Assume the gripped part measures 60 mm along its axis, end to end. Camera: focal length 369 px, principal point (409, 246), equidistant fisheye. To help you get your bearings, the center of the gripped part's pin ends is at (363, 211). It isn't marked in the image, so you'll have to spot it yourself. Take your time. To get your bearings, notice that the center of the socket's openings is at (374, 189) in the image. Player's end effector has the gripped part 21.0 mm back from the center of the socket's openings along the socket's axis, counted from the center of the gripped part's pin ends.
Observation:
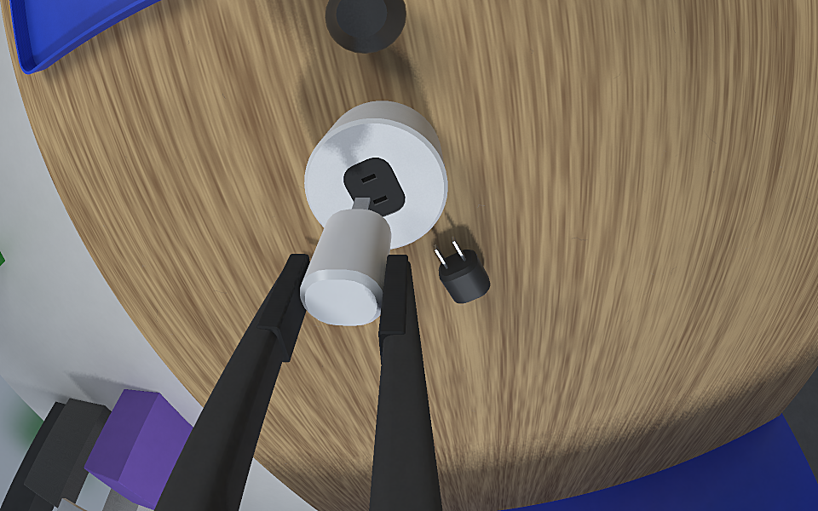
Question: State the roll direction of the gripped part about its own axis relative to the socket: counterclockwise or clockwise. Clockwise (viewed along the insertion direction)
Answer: clockwise

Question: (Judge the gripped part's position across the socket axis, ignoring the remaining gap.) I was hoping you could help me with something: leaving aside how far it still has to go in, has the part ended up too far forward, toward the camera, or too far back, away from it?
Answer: back

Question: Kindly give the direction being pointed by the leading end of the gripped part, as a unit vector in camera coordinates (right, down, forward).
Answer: [0.02, -0.54, 0.84]

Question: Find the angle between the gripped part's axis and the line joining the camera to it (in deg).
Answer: 28

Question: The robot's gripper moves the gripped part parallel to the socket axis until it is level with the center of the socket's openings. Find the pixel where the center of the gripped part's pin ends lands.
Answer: (369, 192)

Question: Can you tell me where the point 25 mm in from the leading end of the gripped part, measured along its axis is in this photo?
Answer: (355, 242)

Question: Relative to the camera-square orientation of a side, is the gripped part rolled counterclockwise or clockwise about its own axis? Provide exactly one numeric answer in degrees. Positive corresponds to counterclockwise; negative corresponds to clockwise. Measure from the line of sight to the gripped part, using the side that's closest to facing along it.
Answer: 17
